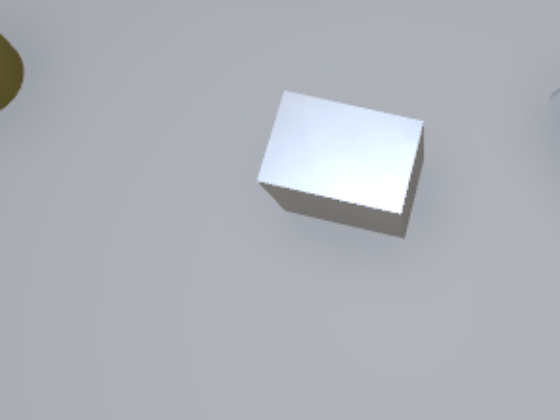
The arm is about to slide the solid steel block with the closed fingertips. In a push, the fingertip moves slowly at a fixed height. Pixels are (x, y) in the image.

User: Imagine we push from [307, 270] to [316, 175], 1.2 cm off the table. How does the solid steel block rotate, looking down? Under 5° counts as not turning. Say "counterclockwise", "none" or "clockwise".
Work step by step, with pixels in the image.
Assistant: In the image, it goes mostly up.
The center of mass is at [348, 169]. Projected to the push's height, it's at [353, 180].
The push's line passes left of the center of mass.
Pushing up, left of the center of mass, turns it clockwise.
Answer: clockwise
